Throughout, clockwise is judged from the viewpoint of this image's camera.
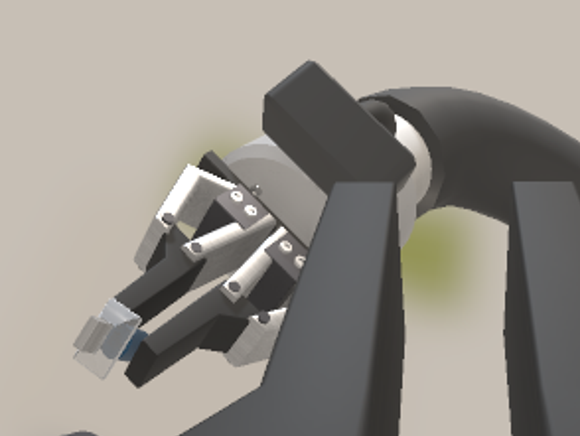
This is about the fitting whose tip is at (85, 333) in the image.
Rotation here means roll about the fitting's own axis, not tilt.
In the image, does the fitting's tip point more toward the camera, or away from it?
toward

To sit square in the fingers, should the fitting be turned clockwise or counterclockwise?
clockwise

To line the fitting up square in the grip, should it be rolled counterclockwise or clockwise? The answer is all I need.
clockwise
